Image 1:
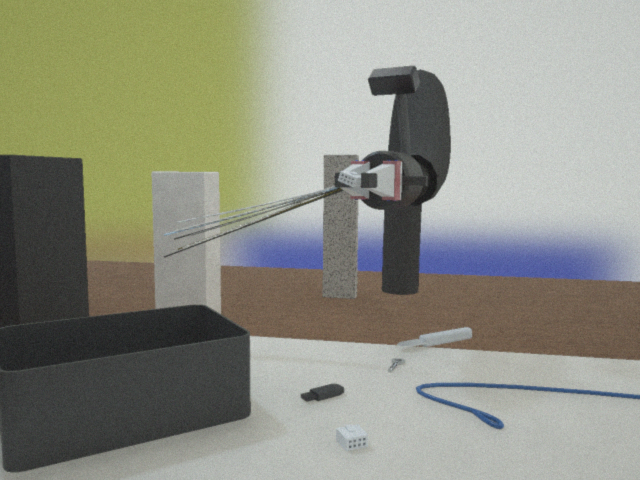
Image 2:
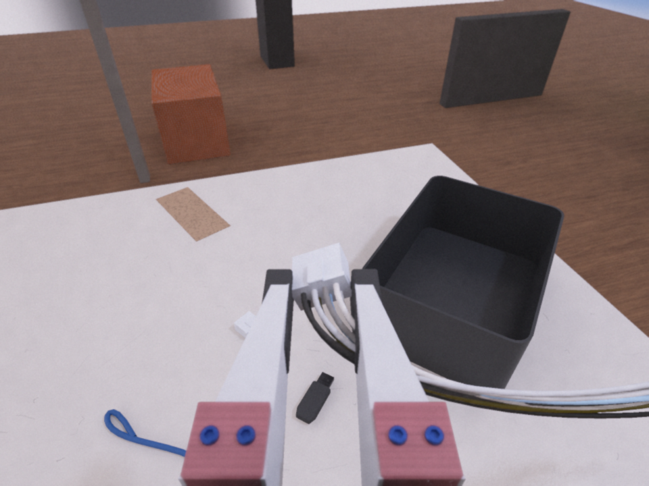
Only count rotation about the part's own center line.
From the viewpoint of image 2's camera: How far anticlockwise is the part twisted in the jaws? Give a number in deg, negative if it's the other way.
21
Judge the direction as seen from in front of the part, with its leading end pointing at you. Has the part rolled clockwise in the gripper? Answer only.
Yes
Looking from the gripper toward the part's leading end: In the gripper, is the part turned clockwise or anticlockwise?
Anticlockwise
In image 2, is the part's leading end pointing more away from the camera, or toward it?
Away
